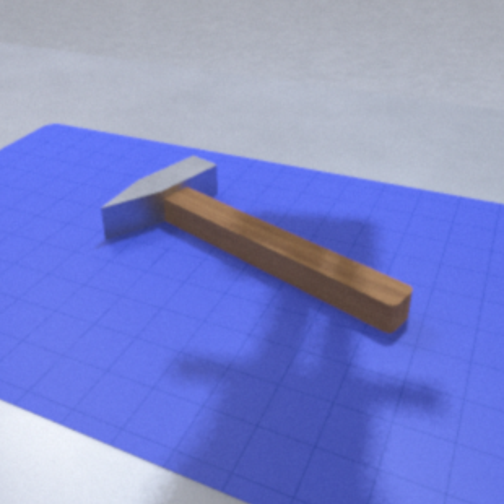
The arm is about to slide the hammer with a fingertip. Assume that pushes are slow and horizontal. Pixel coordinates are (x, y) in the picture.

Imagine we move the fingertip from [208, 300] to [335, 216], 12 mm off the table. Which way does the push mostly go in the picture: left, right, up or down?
right

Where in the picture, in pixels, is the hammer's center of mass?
[177, 198]

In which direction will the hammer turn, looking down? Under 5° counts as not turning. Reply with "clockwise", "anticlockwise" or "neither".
anticlockwise
